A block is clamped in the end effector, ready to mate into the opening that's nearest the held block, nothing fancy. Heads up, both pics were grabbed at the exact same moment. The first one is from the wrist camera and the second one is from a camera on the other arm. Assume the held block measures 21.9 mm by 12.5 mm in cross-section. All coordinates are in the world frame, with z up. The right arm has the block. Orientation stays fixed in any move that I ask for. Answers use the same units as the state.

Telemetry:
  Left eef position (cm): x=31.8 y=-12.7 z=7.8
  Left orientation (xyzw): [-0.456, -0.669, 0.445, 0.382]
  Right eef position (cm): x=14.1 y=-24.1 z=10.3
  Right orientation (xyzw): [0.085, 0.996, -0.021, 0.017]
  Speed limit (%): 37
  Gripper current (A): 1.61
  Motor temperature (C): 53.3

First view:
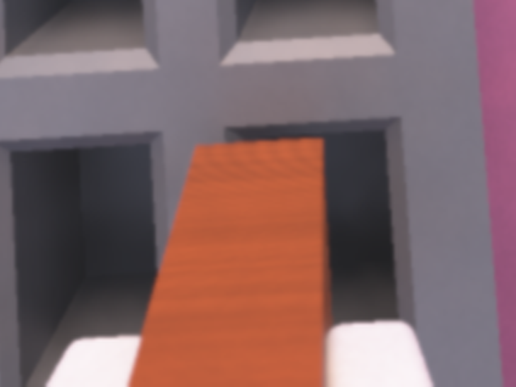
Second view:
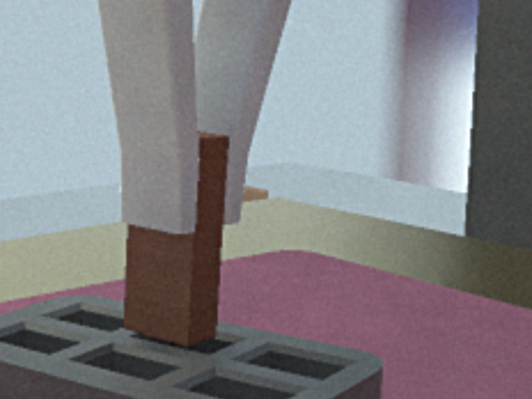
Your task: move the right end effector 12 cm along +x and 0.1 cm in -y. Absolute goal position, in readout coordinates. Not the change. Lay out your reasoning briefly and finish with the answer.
Now at x=14.1 y=-24.1 z=10.3
Move by x=12.0 y=-0.1 z=0.0
x: 14.1 + 12.0 = 26.1
y: -24.1 - 0.1 = -24.2
z: 10.3 + 0.0 = 10.3
=> x=26.1 y=-24.2 z=10.3
